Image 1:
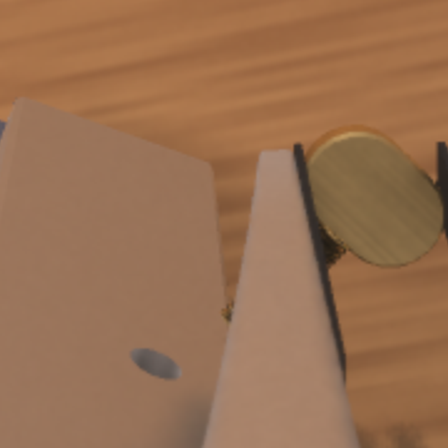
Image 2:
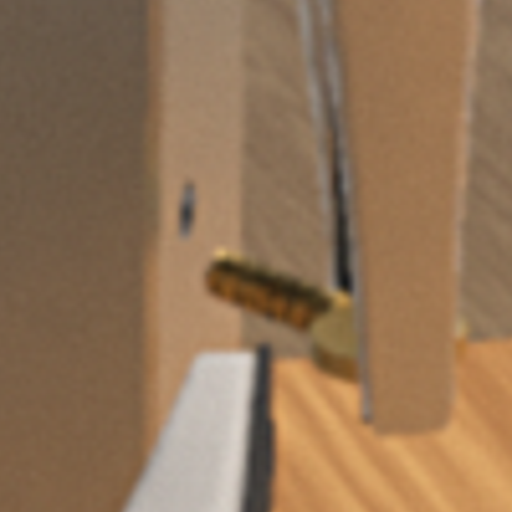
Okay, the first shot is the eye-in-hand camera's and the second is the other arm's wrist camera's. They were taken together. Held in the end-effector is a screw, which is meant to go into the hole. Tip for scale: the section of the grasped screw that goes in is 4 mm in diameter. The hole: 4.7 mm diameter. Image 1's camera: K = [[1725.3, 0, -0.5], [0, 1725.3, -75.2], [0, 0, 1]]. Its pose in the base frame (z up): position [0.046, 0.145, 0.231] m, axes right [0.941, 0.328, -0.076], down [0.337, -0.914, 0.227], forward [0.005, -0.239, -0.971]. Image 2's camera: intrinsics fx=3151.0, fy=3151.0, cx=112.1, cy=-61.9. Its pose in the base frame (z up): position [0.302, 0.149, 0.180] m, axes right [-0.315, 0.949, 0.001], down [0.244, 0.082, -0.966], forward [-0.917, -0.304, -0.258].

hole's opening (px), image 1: (155, 363)
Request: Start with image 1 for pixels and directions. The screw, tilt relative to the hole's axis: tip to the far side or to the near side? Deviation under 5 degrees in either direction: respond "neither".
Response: near side
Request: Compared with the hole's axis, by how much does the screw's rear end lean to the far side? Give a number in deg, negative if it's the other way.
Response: 8.6
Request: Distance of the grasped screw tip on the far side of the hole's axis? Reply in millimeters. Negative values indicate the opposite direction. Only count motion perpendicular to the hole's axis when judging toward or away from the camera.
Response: 3.9
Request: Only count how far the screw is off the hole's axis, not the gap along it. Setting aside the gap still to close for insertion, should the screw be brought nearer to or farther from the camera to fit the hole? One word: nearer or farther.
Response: nearer
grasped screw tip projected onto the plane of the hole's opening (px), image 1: (217, 371)
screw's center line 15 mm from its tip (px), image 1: (358, 210)
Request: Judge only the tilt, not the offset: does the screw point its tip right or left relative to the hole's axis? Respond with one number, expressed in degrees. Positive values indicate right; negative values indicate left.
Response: -22.4
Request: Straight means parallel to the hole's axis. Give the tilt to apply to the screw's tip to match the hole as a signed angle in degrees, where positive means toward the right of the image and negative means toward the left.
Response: +22.4°
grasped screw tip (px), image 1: (235, 327)
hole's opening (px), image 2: (187, 210)
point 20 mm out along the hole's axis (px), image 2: (430, 238)
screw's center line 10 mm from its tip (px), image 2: (319, 312)
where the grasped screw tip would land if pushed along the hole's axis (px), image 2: (165, 267)
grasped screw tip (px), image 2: (219, 273)
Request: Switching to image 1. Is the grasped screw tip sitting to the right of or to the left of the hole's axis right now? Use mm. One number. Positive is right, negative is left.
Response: 5.1
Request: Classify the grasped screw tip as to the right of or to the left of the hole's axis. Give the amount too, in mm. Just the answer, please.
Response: 5.1 mm right
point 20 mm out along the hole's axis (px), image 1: (239, 160)
